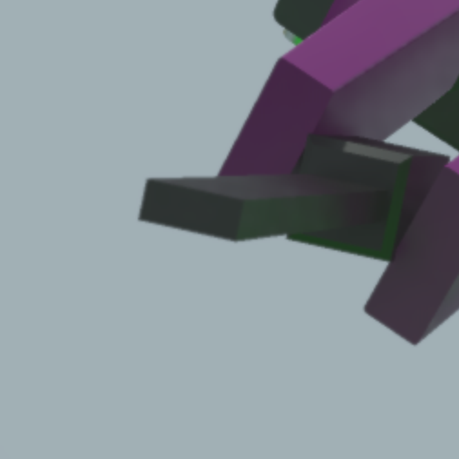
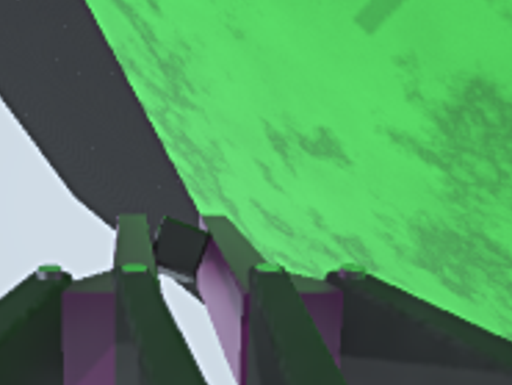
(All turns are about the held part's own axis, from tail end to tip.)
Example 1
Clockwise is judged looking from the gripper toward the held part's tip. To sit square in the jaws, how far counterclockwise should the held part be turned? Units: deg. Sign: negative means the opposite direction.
21

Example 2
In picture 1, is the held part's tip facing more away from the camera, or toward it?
toward
